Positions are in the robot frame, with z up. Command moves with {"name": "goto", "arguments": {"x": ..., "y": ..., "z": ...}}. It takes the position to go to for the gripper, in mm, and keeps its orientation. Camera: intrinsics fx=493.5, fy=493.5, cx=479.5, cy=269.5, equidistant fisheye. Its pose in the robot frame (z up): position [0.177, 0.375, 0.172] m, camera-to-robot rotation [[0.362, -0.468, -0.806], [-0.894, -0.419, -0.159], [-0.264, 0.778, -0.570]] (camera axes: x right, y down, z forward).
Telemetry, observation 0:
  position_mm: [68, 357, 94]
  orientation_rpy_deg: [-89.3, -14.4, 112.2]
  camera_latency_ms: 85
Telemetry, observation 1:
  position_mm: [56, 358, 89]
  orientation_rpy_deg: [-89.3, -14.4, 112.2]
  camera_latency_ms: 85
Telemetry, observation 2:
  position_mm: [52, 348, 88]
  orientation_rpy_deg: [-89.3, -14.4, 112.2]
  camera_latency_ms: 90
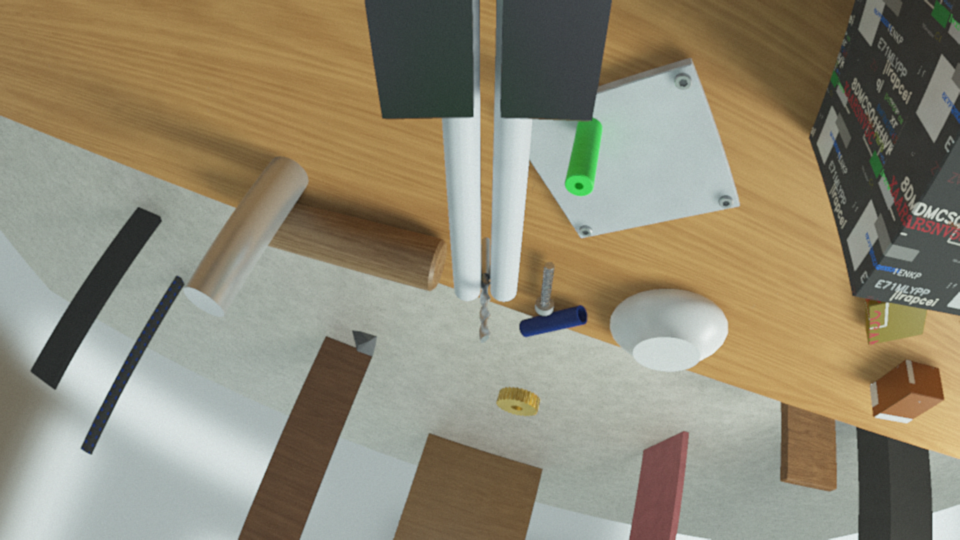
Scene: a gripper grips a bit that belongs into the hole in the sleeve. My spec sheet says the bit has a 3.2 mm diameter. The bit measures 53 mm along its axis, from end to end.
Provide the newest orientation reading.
[-89.3, -14.4, 112.2]

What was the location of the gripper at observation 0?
[68, 357, 94]
